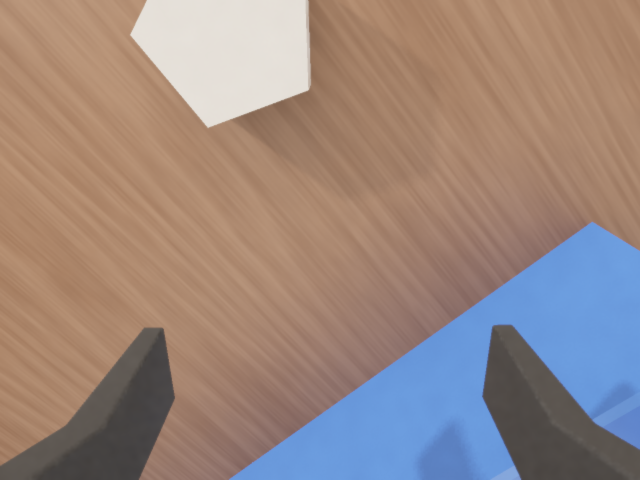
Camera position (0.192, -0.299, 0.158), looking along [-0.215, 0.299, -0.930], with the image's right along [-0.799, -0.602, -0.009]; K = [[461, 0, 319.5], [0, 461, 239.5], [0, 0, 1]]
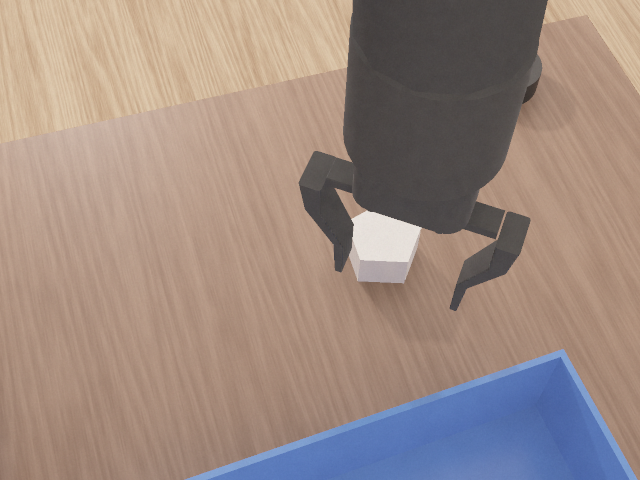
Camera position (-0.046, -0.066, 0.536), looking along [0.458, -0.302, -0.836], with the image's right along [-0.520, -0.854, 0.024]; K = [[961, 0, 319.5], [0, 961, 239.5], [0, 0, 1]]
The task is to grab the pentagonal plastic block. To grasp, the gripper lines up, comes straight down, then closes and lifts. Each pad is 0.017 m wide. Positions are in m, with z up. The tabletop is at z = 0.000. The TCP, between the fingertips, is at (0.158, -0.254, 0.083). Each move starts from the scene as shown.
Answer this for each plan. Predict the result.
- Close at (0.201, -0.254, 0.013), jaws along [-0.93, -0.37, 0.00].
The fingers miss it, and close on air.
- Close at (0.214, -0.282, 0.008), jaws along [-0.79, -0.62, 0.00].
It's held firmly, and lifts cleanly.
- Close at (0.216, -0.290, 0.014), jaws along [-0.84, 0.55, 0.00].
It's held firmly, and lifts cleanly.
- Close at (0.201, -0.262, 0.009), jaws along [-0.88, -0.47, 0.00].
It slips out as the fingers close.
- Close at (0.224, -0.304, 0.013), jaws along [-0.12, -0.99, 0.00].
A finger hits the pentagonal plastic block on the way in.
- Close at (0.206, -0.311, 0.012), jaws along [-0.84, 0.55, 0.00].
It slips out as the fingers close.
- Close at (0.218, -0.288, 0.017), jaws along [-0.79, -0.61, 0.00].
It's held firmly, and lifts cleanly.
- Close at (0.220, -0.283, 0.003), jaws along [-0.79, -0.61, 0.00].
It's held firmly, and lifts cleanly.
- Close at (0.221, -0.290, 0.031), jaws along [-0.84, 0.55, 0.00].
The fingers miss it, and close on air.
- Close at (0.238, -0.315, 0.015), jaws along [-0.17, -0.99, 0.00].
A finger hits the pentagonal plastic block on the way in.
